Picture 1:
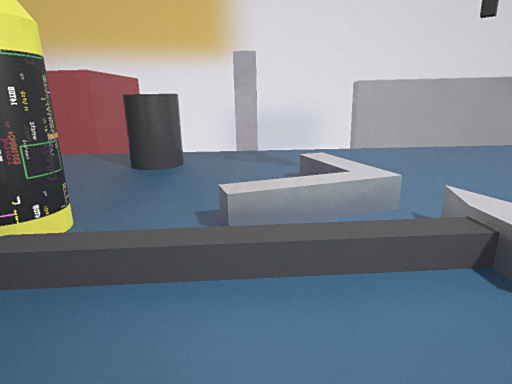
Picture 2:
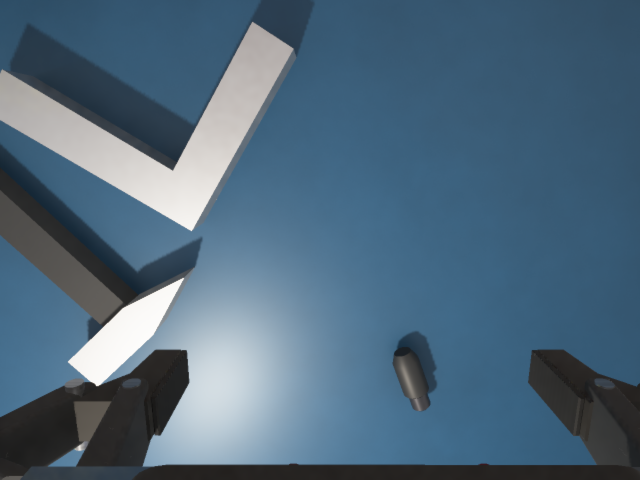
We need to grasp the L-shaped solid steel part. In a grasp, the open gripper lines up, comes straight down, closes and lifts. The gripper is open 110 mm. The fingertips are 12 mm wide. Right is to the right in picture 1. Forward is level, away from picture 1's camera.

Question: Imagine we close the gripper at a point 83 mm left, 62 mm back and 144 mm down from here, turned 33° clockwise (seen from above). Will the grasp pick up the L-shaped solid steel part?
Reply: No
